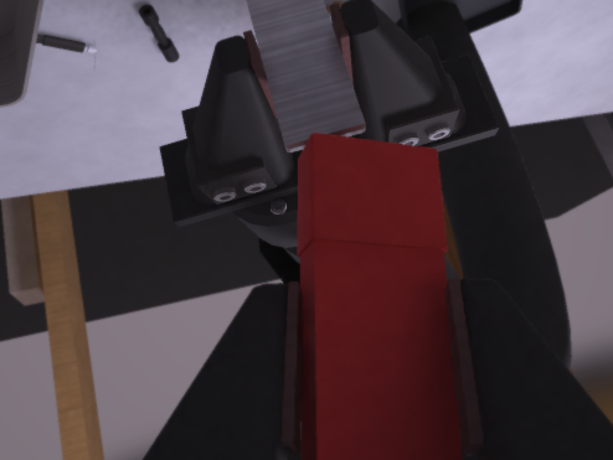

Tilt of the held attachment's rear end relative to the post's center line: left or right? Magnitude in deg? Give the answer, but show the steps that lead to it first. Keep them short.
Leading end at (366, 153)
30 mm back along its center line: (374, 323)
If it were straight, that would be at (420, 317)
The difference has a component of 46.4 px left
At about 6.4 px/mm, that's 46.4 / 6.4 = 7.2 mm
Its rear end leans asin(7.2 / 30) = 14° that way, so its leading end points right
Final answer: left, 14°
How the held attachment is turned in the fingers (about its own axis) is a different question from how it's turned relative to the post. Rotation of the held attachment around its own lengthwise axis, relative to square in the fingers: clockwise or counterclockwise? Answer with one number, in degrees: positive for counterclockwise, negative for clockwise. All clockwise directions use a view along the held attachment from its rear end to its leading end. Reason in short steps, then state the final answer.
Across its leading end, its midline runs from (304, 145) to (425, 161)
Square in the fingers, that would run from (302, 156) to (431, 150)
So it's rolled about 21° clockwise
Final answer: -21
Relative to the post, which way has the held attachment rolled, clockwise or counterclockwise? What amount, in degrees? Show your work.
Across its leading end, its midline runs from (304, 145) to (425, 161)
Matched to the post, that would run from (302, 156) to (431, 150)
So it's rolled about 21° clockwise
Final answer: clockwise, 21°
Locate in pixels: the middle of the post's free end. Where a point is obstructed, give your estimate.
(326, 140)
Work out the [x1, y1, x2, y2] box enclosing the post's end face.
[289, 128, 363, 152]
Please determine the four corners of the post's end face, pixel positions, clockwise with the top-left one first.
(289, 149), (362, 128), (363, 132), (290, 152)
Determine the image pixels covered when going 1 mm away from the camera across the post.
2.6
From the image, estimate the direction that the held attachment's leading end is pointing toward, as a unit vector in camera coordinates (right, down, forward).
[0.00, -0.93, 0.37]
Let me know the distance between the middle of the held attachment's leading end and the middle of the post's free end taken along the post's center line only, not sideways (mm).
4.7 mm
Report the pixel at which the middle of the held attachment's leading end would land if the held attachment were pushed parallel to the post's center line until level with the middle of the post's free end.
(359, 131)
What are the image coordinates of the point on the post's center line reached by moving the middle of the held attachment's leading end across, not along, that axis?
(333, 163)
